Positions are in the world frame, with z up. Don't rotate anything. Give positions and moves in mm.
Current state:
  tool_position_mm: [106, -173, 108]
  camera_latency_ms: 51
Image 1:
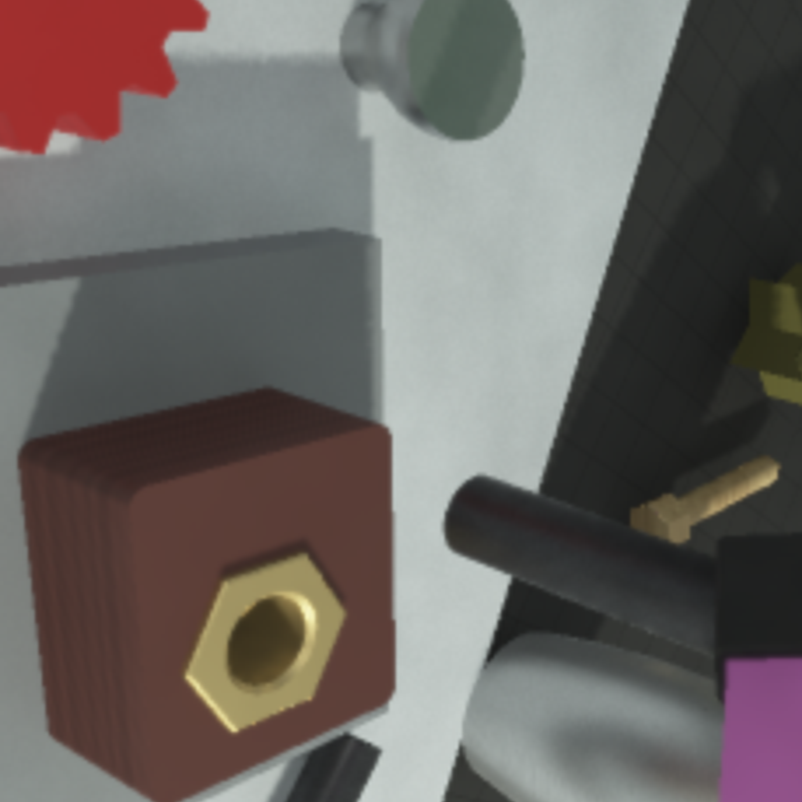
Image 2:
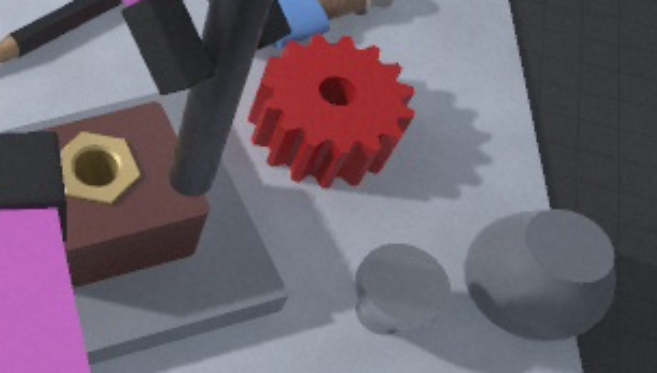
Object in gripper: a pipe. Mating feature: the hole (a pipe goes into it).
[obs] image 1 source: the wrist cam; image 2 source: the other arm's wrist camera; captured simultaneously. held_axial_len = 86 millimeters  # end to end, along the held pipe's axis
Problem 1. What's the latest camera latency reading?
51 ms

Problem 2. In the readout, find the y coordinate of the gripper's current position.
-173 mm
